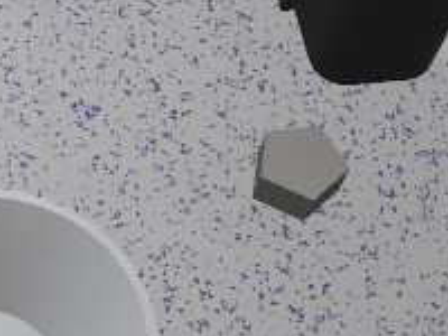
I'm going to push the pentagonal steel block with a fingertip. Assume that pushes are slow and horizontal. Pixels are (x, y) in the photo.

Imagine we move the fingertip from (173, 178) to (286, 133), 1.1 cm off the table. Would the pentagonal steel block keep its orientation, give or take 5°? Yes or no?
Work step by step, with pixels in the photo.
In the photo, it goes mostly right.
The center of mass is at (297, 171). Projected to the push's height, it's at (299, 165).
The push's line passes above the center of mass.
Pushing right, above the center of mass, turns it clockwise.
Answer: No
